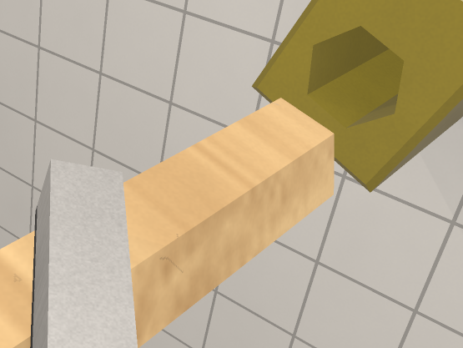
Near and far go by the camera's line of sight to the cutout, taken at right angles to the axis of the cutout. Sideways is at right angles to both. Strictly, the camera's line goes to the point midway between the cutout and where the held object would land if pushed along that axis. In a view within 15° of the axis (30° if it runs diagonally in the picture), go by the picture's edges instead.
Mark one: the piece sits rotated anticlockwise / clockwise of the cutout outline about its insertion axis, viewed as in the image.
anticlockwise

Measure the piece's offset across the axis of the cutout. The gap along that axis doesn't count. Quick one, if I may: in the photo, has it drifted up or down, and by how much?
Down, 6.4 mm

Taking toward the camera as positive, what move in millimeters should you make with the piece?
-1.4 mm

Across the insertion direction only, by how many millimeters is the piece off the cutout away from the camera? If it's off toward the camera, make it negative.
-1.4 mm
